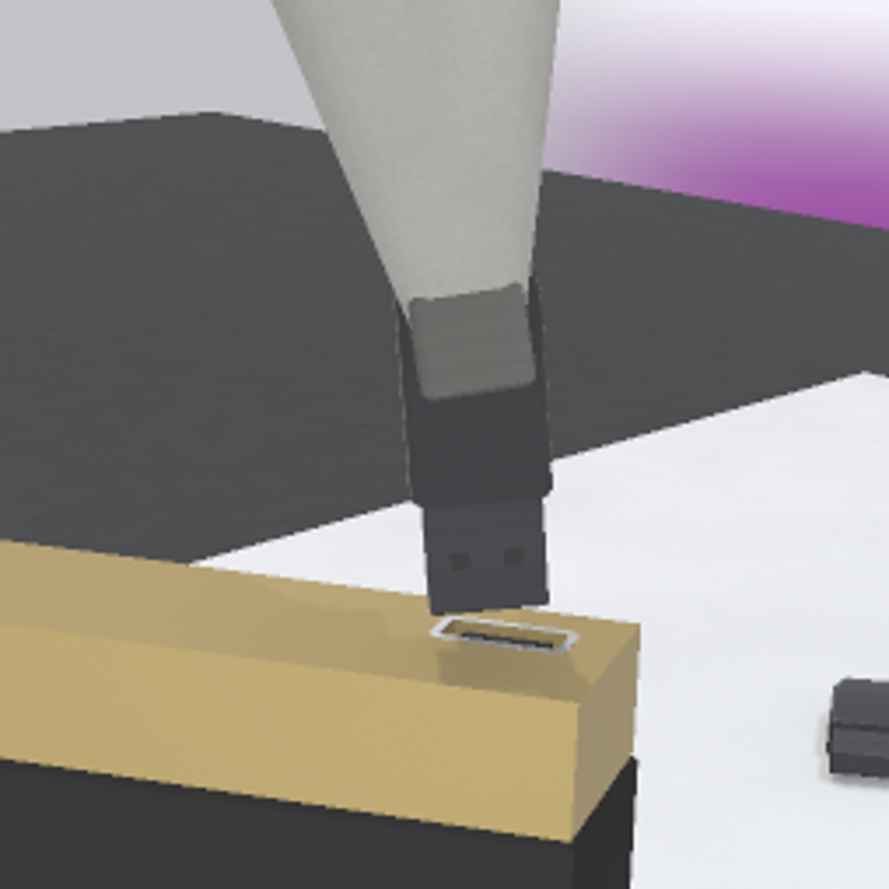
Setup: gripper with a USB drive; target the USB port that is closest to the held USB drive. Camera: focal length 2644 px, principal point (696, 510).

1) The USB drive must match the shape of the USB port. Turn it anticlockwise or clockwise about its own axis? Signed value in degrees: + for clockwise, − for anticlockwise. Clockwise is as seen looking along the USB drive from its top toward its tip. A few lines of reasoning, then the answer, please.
Across its tip, its midline runs from (429, 609) to (547, 598)
Matched to the USB port, that would run from (432, 600) to (545, 606)
So it's rolled about 21° anticlockwise
Answer: 21
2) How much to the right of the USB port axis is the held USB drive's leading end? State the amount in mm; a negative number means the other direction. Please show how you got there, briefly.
Tip at (488, 603), USB port at (504, 634)
Gap along the axis ≈ 4.8 mm
Pushed straight in, it lands at (486, 648)
Its miss has a component of 17.4 px to the left
Scale that way ≈ 9.78 px/mm
Offset = 17.4 / 9.78 = 1.8 mm
Answer: -1.8
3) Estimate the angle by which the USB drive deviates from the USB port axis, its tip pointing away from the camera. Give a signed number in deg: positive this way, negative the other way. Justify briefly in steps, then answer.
Tip at (488, 603)
20 mm back along its center line: (475, 415)
If it were straight, that would be at (497, 411)
The difference has a component of 3.3 px nearer to the camera
At about 2.45 px/mm, that's 3.3 / 2.45 = 1.3 mm
Its top leans asin(1.3 / 20) = 4° that way, so its tip points further from the camera
Answer: 4
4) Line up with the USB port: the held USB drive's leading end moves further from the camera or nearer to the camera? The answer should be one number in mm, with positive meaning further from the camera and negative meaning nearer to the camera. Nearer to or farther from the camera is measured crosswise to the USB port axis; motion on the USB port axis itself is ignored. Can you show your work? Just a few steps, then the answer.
Tip at (488, 603), USB port at (504, 634)
Gap along the axis ≈ 4.8 mm
Pushed straight in, it lands at (486, 648)
Its miss has a component of 15.1 px nearer to the camera
Scale that way ≈ 3.16 px/mm
Offset = 15.1 / 3.16 = 4.8 mm
Answer: 4.8
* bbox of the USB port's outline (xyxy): [438, 619, 570, 650]
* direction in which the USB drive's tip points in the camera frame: [0.04, 0.94, 0.34]
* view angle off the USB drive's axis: 68 degrees
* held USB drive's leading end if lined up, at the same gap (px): (506, 590)
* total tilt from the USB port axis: 7 degrees
